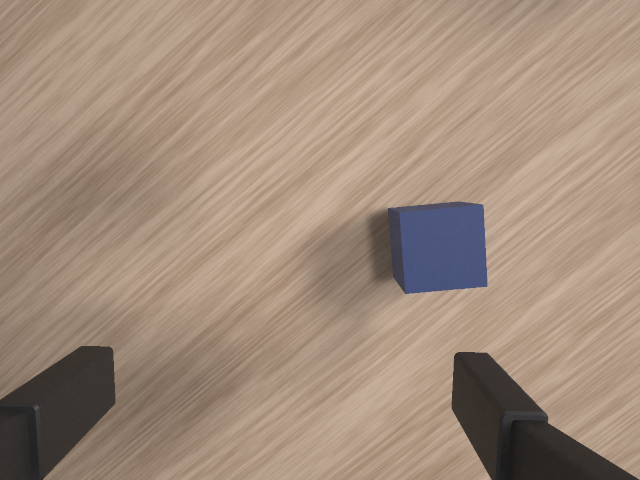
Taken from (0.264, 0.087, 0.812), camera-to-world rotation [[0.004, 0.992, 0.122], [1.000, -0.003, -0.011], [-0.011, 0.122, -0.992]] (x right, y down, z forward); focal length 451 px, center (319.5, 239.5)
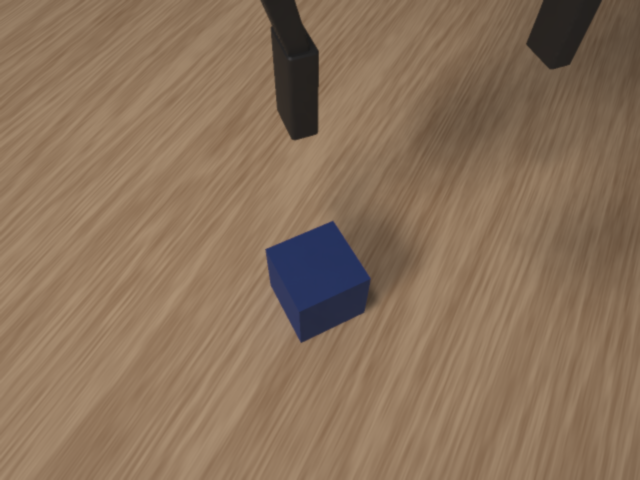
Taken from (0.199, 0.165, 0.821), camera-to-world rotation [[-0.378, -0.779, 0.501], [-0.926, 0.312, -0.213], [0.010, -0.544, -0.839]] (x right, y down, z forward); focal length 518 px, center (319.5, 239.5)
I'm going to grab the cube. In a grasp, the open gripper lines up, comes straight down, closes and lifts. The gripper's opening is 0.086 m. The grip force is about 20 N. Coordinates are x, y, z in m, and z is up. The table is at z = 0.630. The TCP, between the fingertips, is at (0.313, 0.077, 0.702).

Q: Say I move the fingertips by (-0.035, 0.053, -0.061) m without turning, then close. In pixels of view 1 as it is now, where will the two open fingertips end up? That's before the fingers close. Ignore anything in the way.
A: (322, 221) and (551, 224)

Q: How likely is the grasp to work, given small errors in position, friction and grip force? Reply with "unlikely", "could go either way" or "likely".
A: likely
